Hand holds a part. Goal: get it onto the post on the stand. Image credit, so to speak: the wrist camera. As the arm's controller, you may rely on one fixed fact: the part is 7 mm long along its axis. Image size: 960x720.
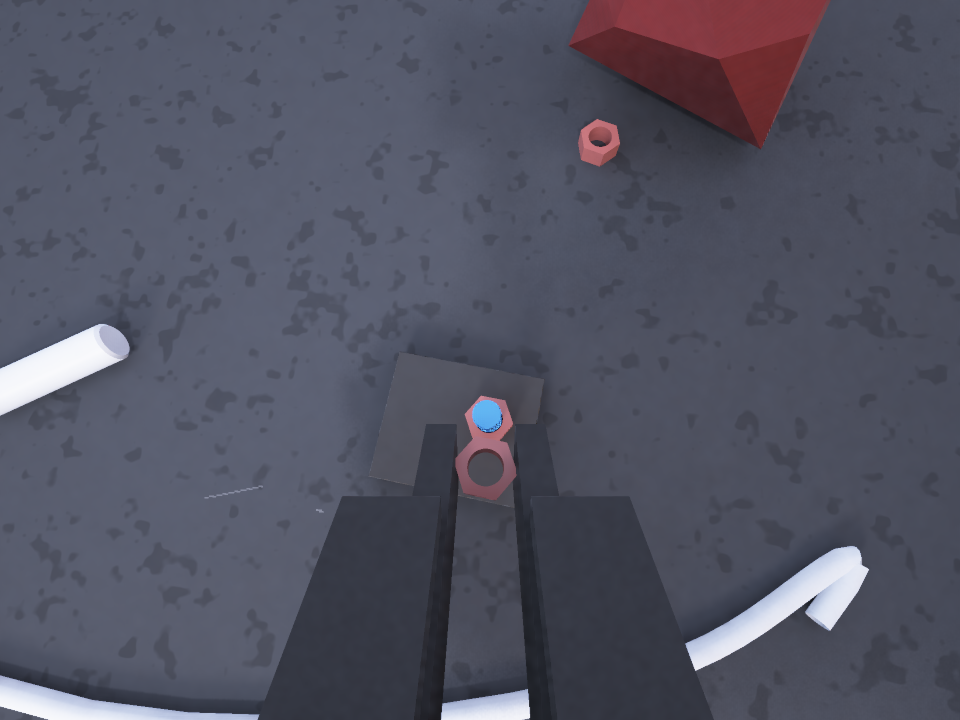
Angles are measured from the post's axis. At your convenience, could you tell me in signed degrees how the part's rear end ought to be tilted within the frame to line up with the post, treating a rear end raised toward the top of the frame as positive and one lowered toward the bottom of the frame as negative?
-7°

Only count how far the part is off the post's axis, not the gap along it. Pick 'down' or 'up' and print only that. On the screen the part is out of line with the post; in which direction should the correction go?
up

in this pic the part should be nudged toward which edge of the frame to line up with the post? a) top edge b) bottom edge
a
